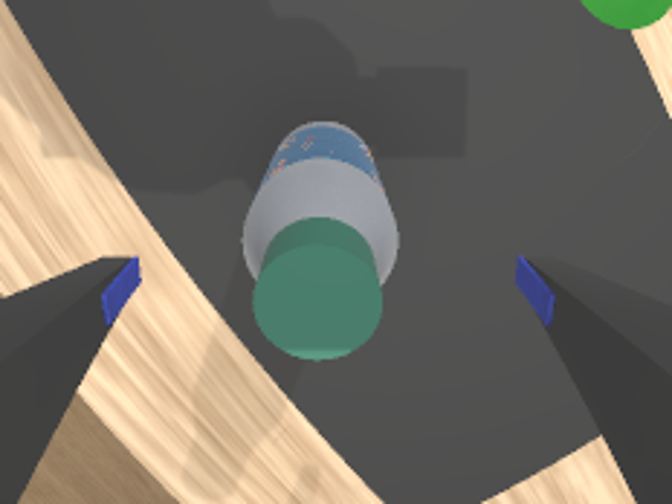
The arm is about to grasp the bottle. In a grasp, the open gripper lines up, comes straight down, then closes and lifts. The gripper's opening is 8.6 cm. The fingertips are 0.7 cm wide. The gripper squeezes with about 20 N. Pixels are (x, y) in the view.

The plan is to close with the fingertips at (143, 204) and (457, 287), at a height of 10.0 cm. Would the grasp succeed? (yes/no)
yes
